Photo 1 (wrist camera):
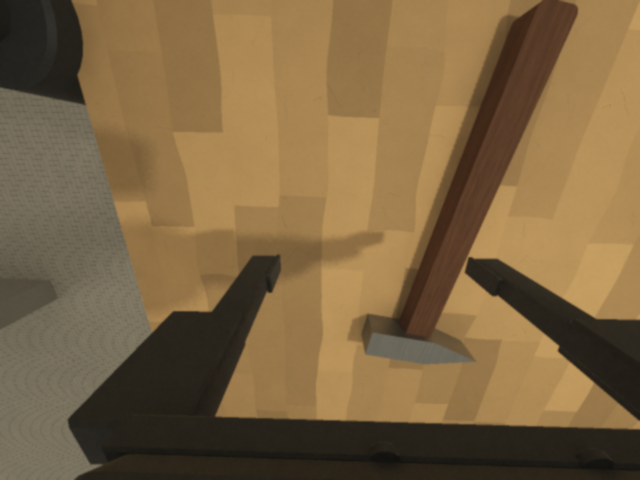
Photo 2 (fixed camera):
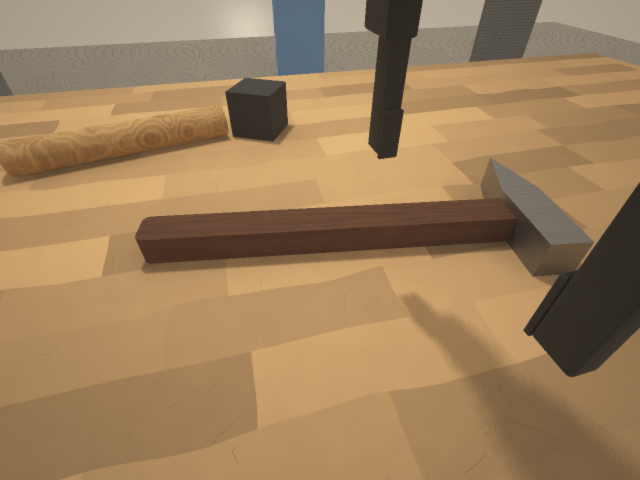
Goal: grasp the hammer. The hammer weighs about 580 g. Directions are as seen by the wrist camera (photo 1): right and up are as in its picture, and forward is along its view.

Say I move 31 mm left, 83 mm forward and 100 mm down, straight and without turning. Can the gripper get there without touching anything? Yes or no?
Yes
